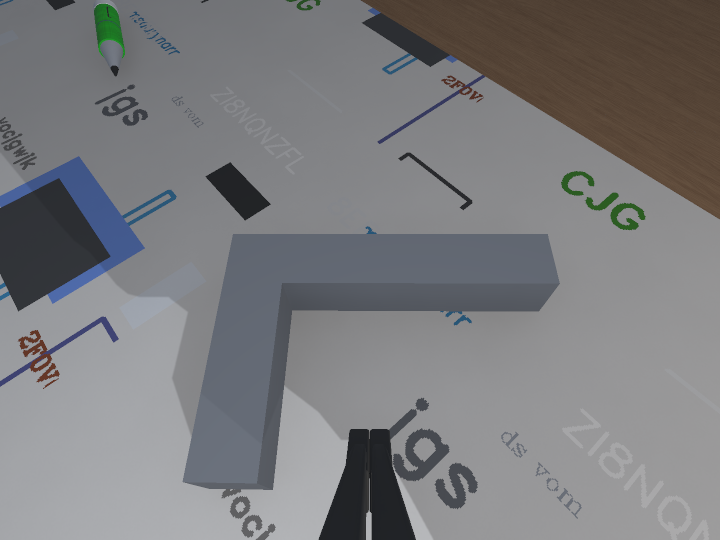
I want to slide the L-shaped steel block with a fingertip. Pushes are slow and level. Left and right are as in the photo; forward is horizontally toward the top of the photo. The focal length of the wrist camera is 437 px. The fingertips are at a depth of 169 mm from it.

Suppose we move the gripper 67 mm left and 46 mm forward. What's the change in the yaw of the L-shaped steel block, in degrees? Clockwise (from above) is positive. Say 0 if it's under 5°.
27

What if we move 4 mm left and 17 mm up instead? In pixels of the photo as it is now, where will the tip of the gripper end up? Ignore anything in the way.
(358, 439)
